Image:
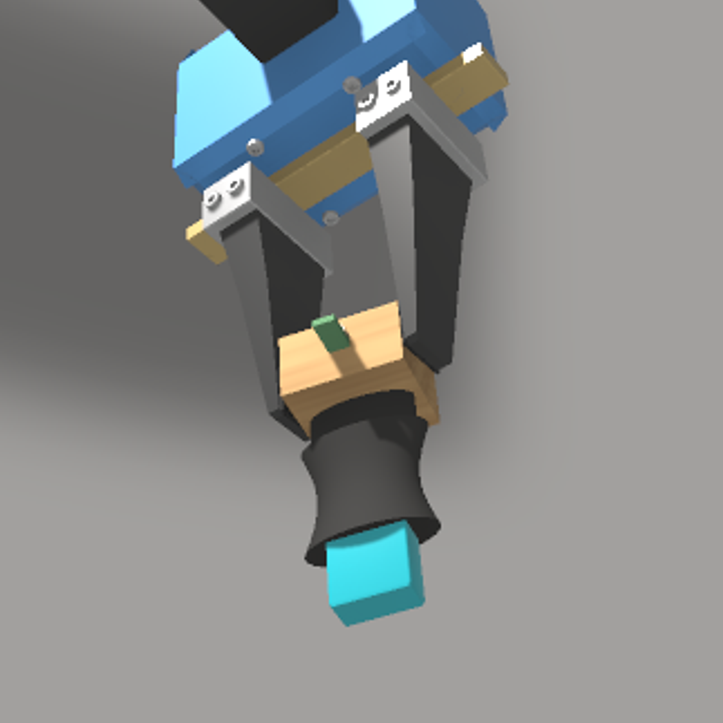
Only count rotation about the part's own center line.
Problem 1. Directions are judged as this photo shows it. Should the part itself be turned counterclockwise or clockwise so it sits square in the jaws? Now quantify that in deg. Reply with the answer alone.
counterclockwise, 15.6°

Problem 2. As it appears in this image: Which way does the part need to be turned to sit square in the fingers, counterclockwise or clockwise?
counterclockwise
